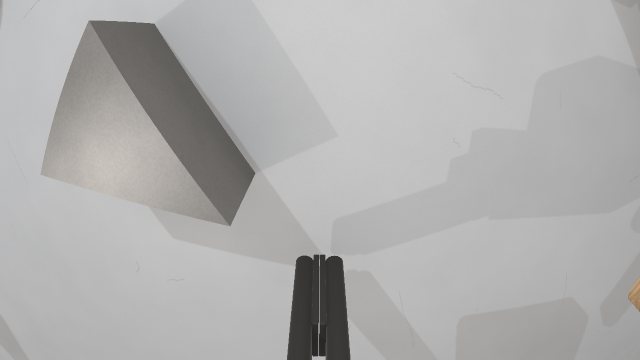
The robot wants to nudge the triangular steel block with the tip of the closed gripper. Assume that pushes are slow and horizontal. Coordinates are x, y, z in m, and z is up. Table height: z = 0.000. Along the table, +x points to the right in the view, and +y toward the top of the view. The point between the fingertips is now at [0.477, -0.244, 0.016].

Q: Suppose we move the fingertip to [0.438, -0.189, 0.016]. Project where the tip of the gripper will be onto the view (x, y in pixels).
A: [199, 129]

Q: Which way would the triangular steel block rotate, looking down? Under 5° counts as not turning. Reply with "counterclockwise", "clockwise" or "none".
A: counterclockwise
